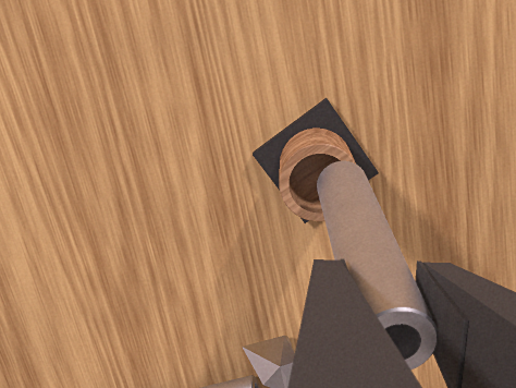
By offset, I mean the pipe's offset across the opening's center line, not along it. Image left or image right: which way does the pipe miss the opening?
Image right
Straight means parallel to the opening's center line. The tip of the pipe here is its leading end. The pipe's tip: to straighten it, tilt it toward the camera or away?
Away, by 6°.
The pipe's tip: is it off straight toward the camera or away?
Toward, by 6°.
